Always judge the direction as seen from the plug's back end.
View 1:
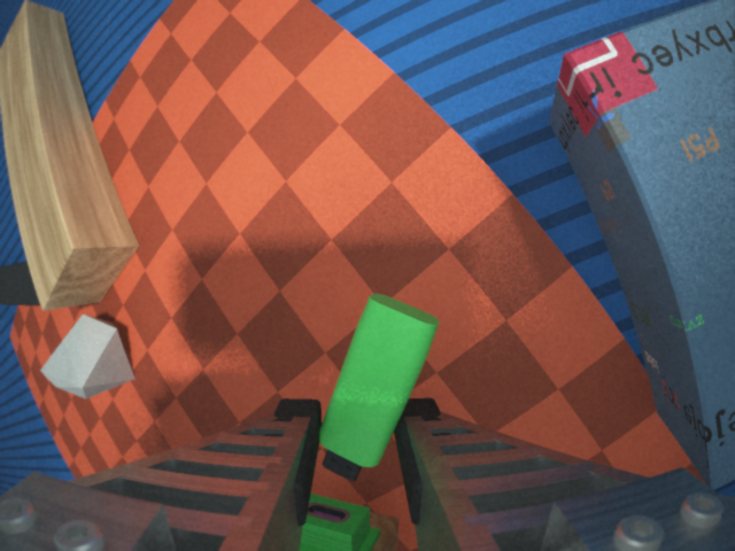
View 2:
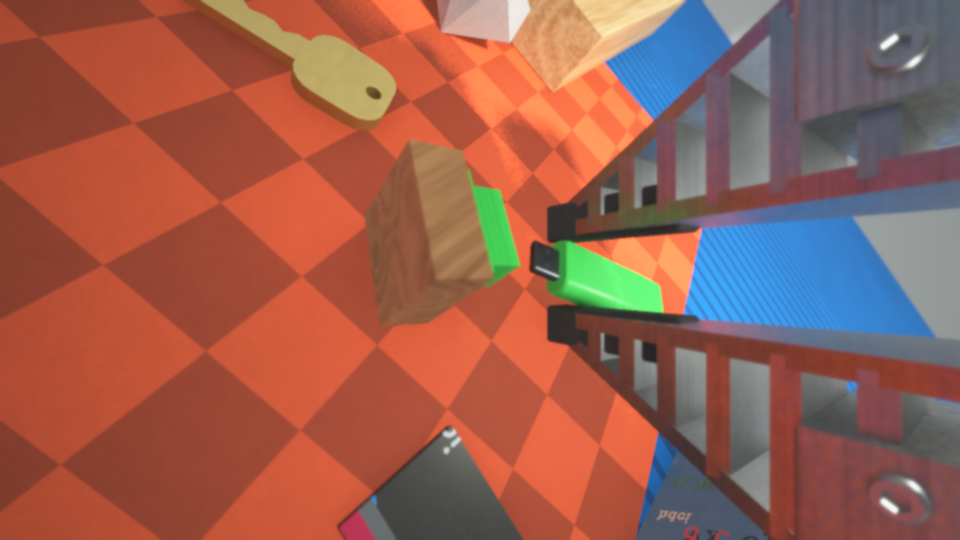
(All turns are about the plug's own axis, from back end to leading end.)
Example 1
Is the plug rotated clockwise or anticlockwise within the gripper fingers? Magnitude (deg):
22° clockwise
